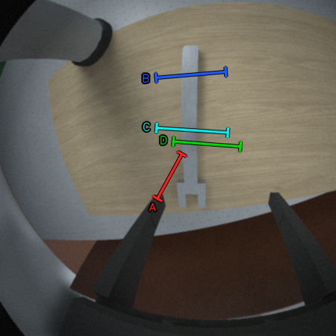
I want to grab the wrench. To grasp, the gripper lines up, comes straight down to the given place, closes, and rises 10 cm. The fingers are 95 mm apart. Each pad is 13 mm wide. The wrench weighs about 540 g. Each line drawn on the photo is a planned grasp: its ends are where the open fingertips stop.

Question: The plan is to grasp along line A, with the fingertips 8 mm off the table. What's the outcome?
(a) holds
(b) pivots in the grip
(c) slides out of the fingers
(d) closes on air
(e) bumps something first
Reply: e
